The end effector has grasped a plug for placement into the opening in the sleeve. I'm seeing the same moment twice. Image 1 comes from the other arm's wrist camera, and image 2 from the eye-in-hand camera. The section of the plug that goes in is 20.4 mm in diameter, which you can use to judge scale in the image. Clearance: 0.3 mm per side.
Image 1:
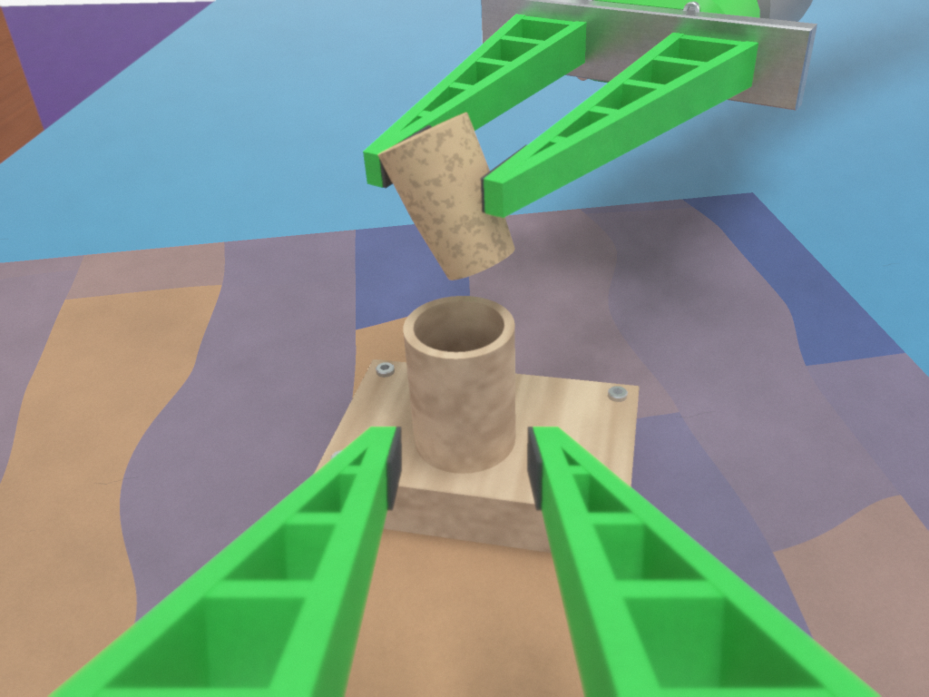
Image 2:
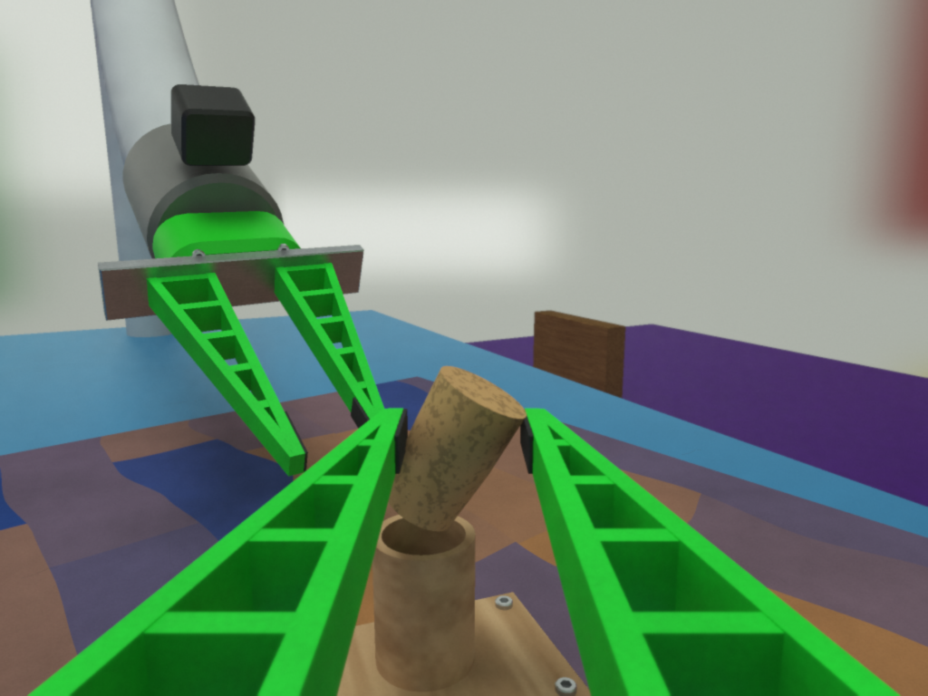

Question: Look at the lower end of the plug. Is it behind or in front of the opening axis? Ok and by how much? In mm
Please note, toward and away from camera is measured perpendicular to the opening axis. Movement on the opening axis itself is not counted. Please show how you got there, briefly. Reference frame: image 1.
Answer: Image 1: tip at (481, 263), opening at (458, 325)
Image 2: tip at (418, 507), opening at (423, 533)
Let g be the gap along the axis, d the offset away from image 1's camera, and s the offset to the right in image 1
s ≈ 5.8 mm
In image 1 it looks 13.9 mm out along the axis: 0.83 g + 0.56 d - 0.01 s = 13.9
In image 2 it looks 5.9 mm out along the axis: 0.89 g - 0.4 d - 0.23 s = 5.9
Solving: g = 11.6 mm, d = 7.7 mm
=> behind, 7.7 mm
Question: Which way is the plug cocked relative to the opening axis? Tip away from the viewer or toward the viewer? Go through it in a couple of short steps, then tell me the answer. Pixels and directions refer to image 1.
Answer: If it were straight, the plug would be seen about 60° from end-on
It's seen about 79° from end-on
Its back end leans 79 - 60 = 19° away from the viewer, so its tip points toward the viewer
=> toward
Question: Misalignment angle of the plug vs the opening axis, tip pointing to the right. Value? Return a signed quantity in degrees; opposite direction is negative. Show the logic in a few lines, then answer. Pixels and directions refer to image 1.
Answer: Tip at (481, 263)
30 mm back along its center line: (425, 140)
If it were straight, that would be at (477, 137)
The difference has a component of 52.2 px to the left
At about 4.68 px/mm, that's 52.2 / 4.68 = 11.2 mm
Its back end leans asin(11.2 / 30) = 22° that way, so its tip points to the right
=> 22
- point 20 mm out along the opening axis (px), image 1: (454, 248)
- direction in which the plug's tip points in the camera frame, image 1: [0.41, 0.87, 0.28]
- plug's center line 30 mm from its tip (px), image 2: (480, 397)
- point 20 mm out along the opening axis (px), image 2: (422, 457)
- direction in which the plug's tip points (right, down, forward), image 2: [-0.47, 0.86, 0.21]
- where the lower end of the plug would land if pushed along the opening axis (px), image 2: (419, 553)
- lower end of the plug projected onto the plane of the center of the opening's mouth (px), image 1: (482, 306)
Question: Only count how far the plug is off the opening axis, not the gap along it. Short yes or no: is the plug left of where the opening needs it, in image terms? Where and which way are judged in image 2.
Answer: Yes
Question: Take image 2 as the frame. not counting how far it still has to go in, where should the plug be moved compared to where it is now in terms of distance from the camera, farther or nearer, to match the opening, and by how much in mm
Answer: farther, 9.6 mm
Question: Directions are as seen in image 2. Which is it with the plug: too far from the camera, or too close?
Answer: Too close to the camera, 9.6 mm.
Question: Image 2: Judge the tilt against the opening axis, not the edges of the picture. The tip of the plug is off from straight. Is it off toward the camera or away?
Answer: away
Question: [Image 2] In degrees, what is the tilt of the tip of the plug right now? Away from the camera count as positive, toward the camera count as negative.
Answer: +4°
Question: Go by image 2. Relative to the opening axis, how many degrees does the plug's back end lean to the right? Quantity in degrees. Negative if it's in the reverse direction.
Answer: 28
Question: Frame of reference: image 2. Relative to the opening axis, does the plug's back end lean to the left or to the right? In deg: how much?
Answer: right, 28°
